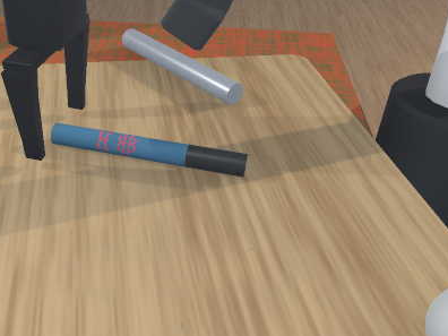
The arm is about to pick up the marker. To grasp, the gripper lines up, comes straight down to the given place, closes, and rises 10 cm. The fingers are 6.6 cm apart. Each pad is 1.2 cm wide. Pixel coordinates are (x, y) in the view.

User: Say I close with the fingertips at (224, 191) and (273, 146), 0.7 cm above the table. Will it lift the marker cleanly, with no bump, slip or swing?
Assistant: No.
